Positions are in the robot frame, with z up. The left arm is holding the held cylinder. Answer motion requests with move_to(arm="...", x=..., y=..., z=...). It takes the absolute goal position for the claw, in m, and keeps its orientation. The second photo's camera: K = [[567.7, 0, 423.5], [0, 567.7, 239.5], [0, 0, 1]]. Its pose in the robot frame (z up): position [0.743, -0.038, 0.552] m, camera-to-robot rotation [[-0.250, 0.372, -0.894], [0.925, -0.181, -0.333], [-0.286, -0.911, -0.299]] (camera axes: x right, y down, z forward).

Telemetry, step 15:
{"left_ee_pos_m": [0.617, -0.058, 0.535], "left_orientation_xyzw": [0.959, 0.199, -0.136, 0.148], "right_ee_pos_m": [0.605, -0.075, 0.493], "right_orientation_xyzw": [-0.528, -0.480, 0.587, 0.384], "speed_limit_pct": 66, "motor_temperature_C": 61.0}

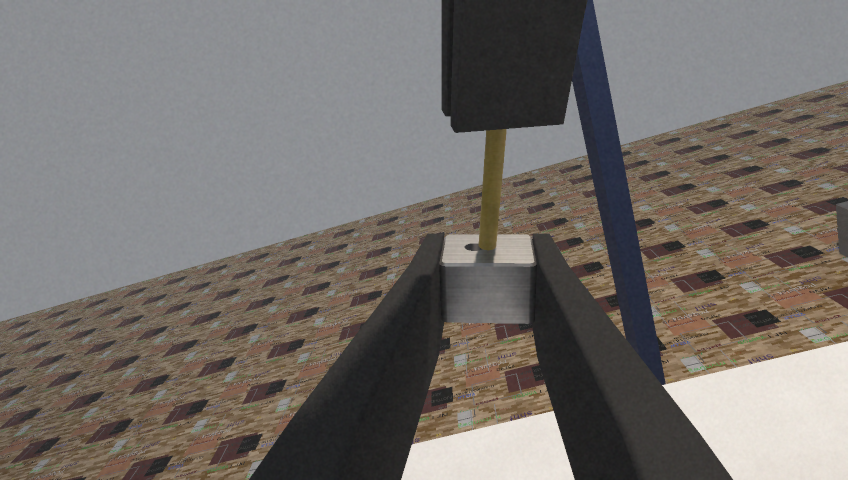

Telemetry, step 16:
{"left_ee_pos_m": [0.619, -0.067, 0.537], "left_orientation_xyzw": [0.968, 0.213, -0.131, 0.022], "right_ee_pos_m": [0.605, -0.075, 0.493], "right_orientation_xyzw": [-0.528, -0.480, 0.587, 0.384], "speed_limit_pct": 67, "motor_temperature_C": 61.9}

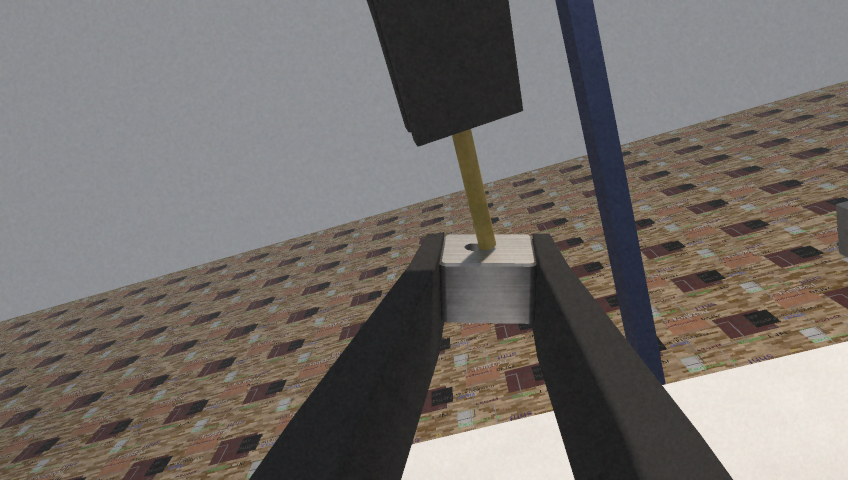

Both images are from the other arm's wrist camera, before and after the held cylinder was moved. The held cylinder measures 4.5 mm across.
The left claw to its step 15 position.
move_to(arm="left", x=0.617, y=-0.058, z=0.535)

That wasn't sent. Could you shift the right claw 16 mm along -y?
move_to(arm="right", x=0.605, y=-0.091, z=0.493)
